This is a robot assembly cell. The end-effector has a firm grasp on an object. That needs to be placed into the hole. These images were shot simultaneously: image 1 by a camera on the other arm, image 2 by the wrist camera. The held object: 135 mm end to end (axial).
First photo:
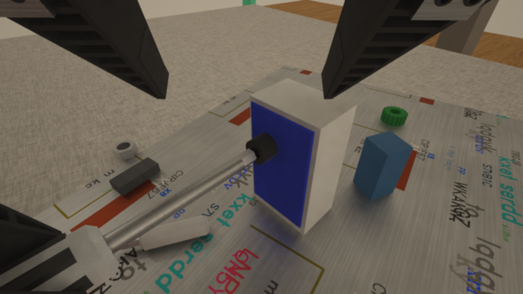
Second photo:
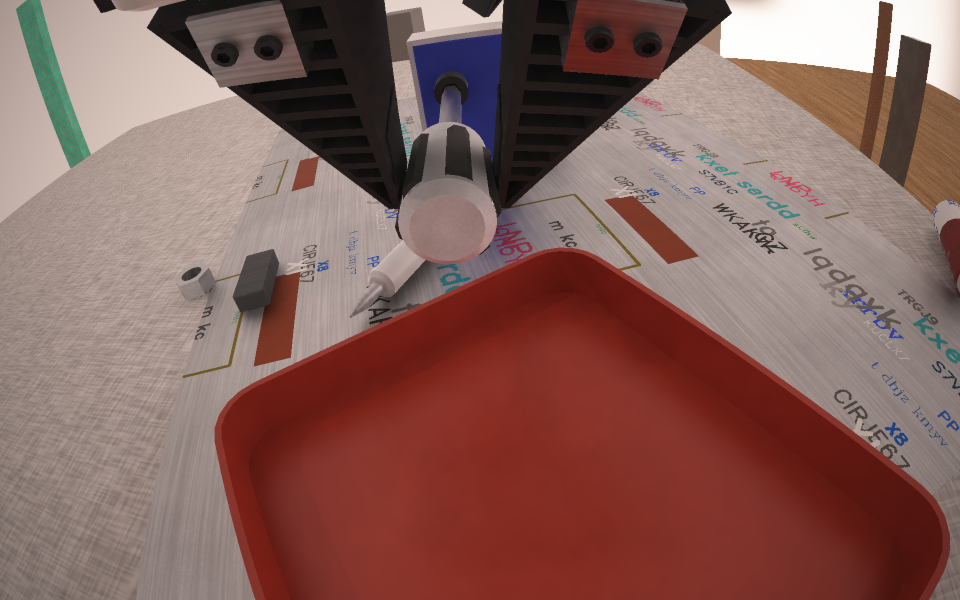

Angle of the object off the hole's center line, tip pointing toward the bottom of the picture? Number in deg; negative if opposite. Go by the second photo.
0
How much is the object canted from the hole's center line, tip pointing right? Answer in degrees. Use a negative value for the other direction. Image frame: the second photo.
0
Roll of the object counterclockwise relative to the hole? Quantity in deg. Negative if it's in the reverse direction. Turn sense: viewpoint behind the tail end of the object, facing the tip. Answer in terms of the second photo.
0
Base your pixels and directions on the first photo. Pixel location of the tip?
(252, 154)
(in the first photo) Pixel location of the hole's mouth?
(254, 153)
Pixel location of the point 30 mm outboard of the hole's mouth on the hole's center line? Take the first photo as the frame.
(214, 177)
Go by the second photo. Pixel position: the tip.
(451, 93)
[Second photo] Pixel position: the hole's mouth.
(451, 92)
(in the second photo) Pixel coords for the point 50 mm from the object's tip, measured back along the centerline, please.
(450, 123)
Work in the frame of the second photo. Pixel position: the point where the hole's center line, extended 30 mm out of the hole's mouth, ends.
(450, 108)
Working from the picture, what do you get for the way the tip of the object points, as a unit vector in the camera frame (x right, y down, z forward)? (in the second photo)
[-0.04, -0.61, 0.79]
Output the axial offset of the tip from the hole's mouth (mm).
2 mm
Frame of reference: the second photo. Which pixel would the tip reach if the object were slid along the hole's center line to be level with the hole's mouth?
(451, 92)
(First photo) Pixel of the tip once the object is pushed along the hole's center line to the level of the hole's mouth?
(254, 153)
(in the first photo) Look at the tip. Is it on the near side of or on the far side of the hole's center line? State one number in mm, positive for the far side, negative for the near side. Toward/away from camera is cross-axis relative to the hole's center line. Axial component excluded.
0
